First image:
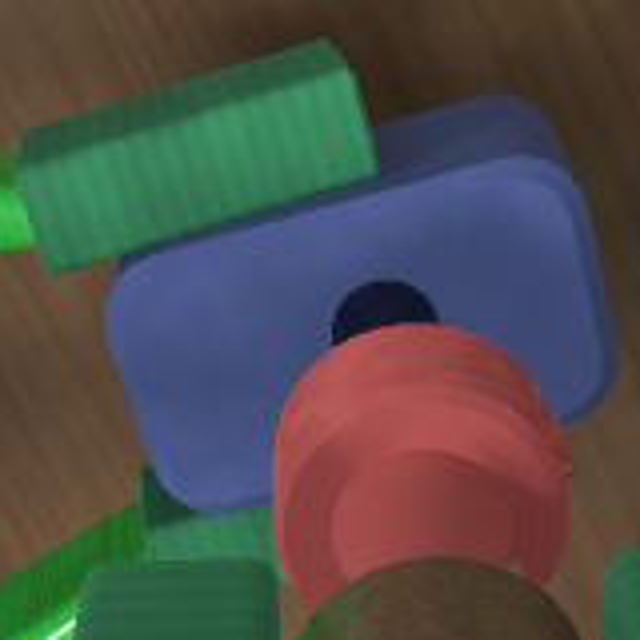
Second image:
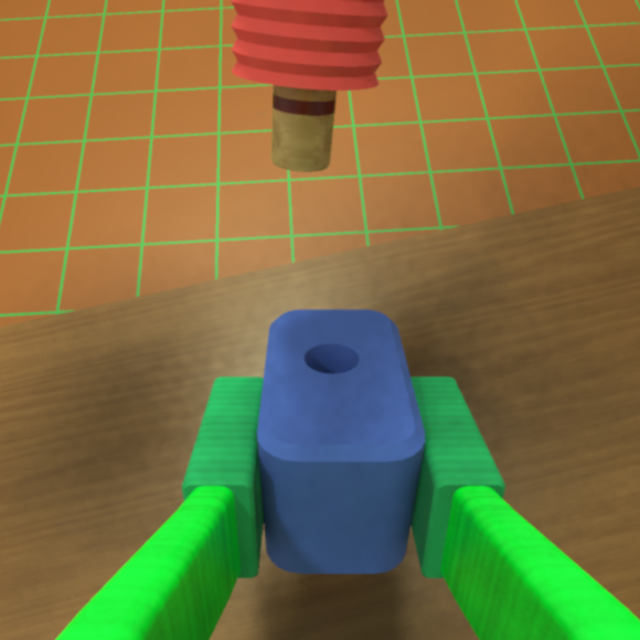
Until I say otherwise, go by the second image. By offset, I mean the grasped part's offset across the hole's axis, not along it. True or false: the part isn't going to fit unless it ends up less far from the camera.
True
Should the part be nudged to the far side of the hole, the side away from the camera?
No
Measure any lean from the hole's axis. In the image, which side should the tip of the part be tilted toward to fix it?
Right
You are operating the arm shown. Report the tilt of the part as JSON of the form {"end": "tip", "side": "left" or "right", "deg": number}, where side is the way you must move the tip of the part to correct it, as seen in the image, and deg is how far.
{"end": "tip", "side": "right", "deg": 4}
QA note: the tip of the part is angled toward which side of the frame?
Left
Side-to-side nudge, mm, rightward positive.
5 mm
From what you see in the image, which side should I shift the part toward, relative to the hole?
The right
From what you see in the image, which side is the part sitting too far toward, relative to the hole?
The left
